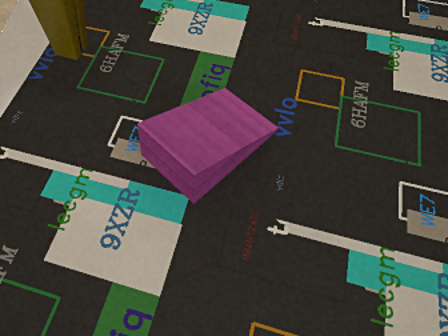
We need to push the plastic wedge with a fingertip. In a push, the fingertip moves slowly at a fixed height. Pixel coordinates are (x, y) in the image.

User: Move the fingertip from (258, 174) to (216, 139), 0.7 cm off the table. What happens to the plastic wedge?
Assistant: It slides, and turns counterclockwise by about 30° (seen from above).
